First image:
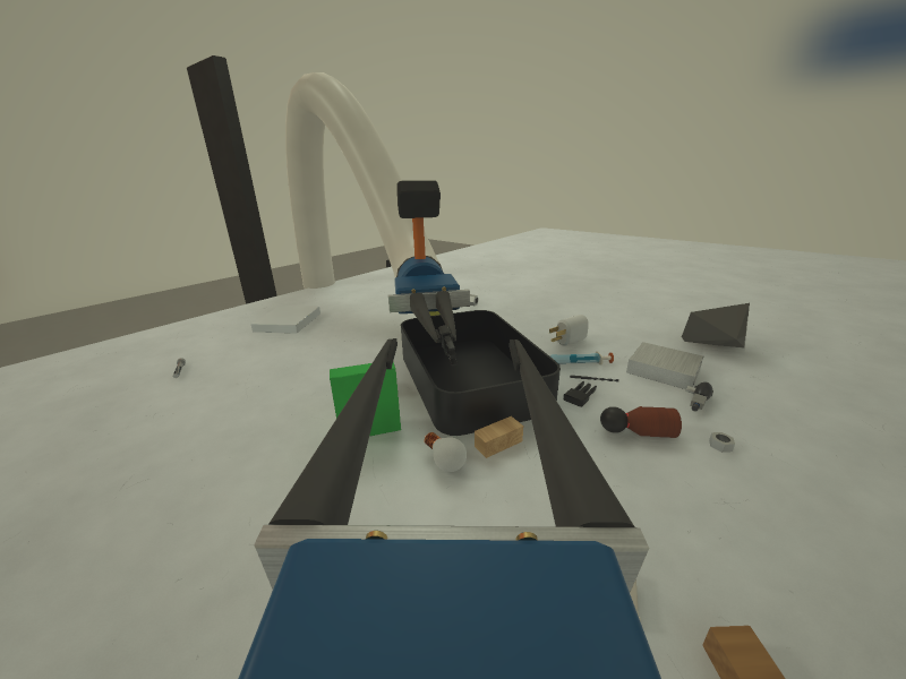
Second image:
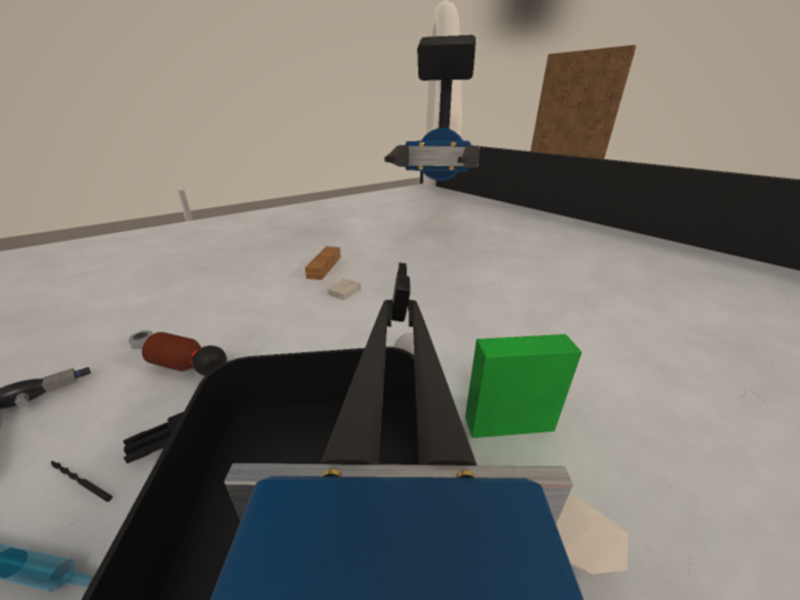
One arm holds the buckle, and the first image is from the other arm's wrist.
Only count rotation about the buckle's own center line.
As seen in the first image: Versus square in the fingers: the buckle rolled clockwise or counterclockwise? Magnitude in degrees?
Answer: Counterclockwise, 9°

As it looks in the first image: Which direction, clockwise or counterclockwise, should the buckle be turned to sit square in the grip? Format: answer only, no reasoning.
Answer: Clockwise

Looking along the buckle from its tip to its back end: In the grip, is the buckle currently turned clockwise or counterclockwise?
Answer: Counterclockwise
